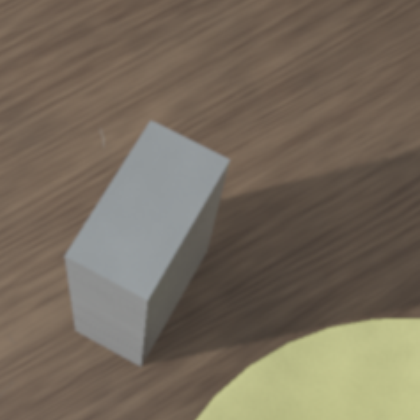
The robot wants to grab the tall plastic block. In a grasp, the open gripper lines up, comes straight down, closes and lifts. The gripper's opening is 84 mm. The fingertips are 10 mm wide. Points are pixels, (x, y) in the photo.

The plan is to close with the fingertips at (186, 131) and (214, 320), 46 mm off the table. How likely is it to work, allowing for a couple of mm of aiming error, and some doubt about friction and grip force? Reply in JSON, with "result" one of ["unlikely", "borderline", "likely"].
{"result": "unlikely"}
